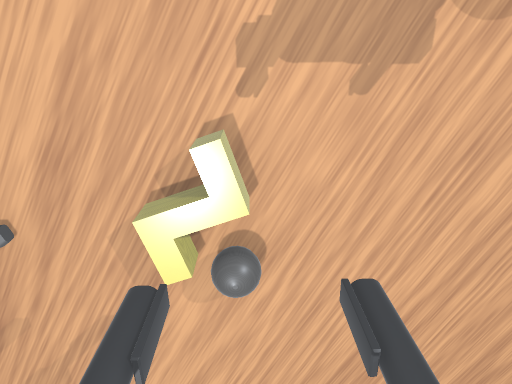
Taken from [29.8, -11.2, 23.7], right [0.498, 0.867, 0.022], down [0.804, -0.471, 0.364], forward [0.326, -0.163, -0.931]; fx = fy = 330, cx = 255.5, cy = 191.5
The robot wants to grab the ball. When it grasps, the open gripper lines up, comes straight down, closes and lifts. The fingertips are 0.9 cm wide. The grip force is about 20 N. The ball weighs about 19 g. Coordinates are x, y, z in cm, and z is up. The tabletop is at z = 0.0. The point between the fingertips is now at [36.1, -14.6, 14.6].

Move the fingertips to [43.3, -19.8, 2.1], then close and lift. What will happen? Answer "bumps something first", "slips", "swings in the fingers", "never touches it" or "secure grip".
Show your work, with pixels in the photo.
Open fingertips: [203, 282] and [275, 280]
Their height above the table: 2.1 cm
Way in: clear.
The fingers overlap it by 1.8 cm from their tips.
Width at the pads: 3.7 cm
Once gripped, the pads press on it about 20° from head-on.
Weight: about 19 g
Center of mass: [236, 271], 0.9 cm horizontally from the middle of where it's gripped
The pads can hold that.
Answer: secure grip

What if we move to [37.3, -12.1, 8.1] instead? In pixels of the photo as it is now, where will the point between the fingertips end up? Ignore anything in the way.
[306, 206]

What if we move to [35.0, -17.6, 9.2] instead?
[187, 231]
